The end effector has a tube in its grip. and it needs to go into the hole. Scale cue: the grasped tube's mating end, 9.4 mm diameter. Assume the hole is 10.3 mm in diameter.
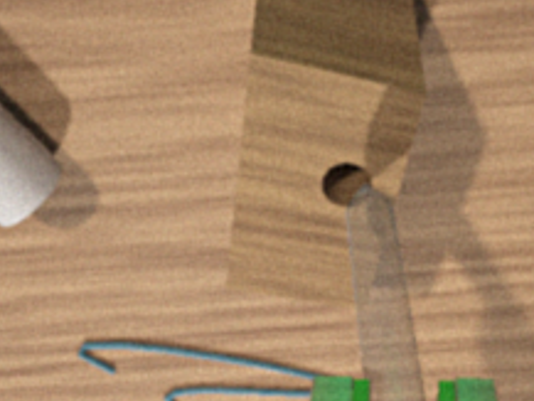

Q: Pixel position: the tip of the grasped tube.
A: (366, 189)
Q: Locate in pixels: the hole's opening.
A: (347, 185)
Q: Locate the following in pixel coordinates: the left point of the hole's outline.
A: (321, 186)
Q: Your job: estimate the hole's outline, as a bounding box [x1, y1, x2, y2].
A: [321, 162, 372, 207]
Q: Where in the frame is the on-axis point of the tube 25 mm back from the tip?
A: (377, 268)
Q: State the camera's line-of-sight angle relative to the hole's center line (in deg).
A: 34
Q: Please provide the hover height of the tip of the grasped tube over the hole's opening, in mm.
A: 2.0
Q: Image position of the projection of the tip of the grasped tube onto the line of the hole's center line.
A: (347, 191)
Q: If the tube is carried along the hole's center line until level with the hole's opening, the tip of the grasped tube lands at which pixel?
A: (366, 183)
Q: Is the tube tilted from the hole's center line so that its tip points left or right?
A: left
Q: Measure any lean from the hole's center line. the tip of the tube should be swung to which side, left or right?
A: right
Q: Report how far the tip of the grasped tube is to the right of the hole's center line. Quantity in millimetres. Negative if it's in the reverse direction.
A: 3.9
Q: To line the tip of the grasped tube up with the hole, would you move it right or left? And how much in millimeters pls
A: 3.9 mm left
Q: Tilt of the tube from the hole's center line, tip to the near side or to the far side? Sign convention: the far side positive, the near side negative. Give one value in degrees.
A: 1
